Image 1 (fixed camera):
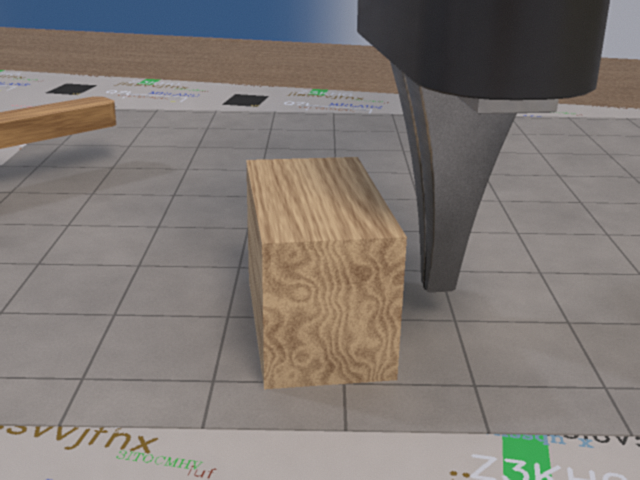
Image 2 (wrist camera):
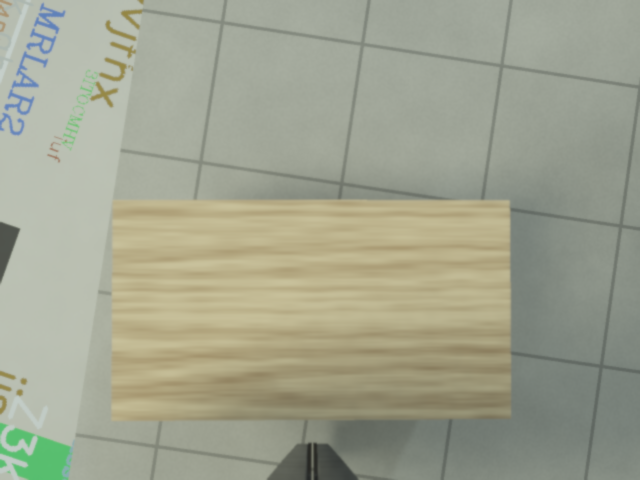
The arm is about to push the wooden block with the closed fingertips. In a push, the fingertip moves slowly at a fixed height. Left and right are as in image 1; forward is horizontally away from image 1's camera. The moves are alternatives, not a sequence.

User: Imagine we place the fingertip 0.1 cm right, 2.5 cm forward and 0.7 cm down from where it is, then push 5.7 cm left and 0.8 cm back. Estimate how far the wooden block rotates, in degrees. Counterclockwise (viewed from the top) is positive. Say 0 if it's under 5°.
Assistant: 33

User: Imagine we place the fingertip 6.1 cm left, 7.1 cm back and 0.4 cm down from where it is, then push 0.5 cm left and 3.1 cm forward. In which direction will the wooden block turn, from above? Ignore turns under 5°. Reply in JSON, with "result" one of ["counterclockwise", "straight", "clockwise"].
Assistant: {"result": "clockwise"}

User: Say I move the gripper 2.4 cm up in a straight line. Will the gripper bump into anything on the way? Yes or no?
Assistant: No

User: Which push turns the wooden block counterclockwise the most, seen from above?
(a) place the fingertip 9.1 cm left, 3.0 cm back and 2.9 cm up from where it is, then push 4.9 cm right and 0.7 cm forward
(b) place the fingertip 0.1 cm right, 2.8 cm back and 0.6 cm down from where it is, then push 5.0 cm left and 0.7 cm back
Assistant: (a)

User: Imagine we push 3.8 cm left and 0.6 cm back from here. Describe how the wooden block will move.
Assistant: It slides along with almost no turn.

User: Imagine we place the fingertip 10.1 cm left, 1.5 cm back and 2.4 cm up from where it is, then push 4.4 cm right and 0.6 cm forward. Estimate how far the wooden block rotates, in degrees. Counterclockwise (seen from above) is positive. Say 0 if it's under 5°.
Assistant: 0
